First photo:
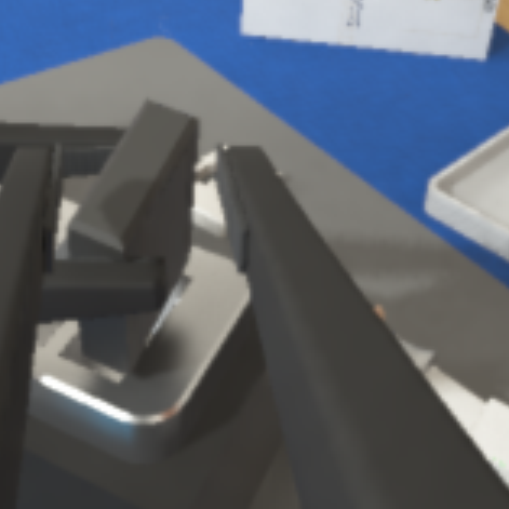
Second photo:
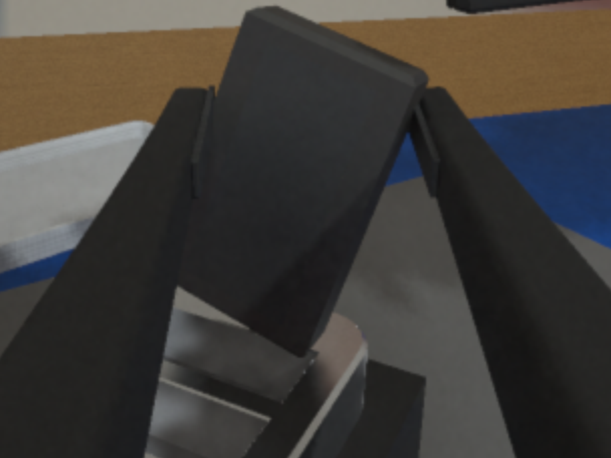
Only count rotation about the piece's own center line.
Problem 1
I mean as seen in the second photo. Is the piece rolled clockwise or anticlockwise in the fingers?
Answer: clockwise
